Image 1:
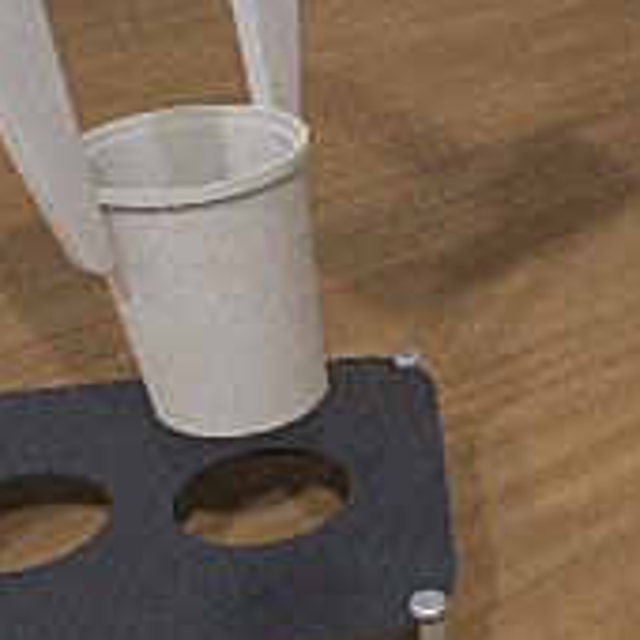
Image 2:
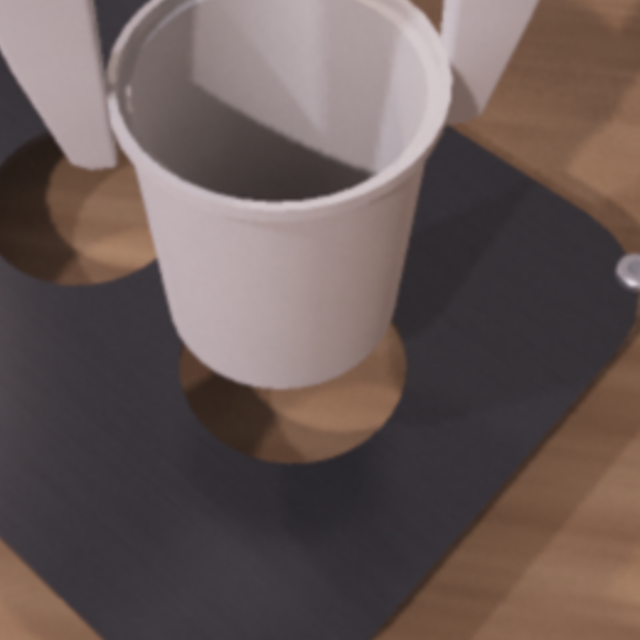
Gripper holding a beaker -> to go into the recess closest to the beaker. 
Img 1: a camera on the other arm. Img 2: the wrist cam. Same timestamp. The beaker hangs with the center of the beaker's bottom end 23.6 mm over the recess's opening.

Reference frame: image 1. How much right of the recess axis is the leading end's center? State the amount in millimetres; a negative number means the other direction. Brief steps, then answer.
Leading end at (241, 392), recess at (262, 493)
Gap along the axis ≈ 23.6 mm
Pushed straight in, it lands at (267, 502)
Its miss has a component of 3.5 px right
Scale that way ≈ 5.23 px/mm
Offset = 3.5 / 5.23 = 0.7 mm
Final answer: 0.7
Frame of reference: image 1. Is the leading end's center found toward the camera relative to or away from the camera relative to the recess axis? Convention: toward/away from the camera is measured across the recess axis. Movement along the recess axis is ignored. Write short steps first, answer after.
Image 1: leading end at (241, 392), recess at (262, 493)
Image 2: leading end at (282, 289), recess at (292, 359)
Let g be the gap along the axis, d the offset away from image 1's camera, and s the offset to the right in image 1
s ≈ 0.7 mm
In image 1 it looks 18.4 mm out along the axis: 0.85 g + 0.52 d = 18.4
In image 2 it looks -1.3 mm across the axis (right is positive): 0.54 d + 0.84 s = -1.3
Solving: g = 23.8 mm, d = -3.5 mm
Final answer: Toward
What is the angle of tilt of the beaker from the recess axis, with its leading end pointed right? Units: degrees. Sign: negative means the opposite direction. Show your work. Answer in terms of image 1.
Leading end at (241, 392)
30 mm back along its center line: (203, 228)
If it were straight, that would be at (203, 228)
The difference has a component of 0.0 px right
At about 6.16 px/mm, that's 0.0 / 6.16 = 0.0 mm
Its back end leans asin(0.0 / 30) = 0° that way
Final answer: 0
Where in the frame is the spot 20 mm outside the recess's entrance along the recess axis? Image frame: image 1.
(240, 401)
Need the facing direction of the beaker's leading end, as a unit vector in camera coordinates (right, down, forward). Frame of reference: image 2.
[0.00, 0.66, 0.75]
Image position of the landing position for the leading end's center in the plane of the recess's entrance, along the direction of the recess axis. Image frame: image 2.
(284, 378)
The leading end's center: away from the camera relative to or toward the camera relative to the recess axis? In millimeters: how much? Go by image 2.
Toward, 3.3 mm
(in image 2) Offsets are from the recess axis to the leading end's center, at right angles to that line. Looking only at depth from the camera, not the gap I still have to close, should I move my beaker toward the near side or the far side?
Toward the far side.
